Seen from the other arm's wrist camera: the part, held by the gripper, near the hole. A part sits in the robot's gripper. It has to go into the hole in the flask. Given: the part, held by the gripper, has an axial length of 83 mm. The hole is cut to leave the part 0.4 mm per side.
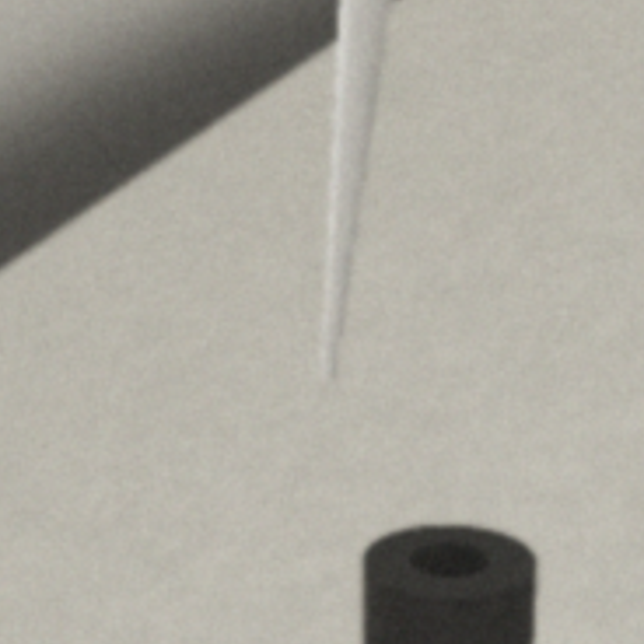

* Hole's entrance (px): (449, 559)
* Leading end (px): (328, 380)
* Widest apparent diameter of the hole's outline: 81 px
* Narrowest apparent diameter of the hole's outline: 34 px
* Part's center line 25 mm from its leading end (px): (361, 53)
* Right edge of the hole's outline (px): (490, 559)
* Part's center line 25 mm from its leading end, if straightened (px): (327, 48)
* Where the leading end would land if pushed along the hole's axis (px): (328, 519)

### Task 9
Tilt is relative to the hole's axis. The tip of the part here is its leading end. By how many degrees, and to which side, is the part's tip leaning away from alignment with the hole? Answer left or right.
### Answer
6 degrees, left

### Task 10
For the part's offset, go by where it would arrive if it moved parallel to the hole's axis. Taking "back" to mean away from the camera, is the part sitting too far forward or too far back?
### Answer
too far back

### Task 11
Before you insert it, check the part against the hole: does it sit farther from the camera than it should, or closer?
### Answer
Farther

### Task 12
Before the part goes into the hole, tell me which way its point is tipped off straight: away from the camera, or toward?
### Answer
Away
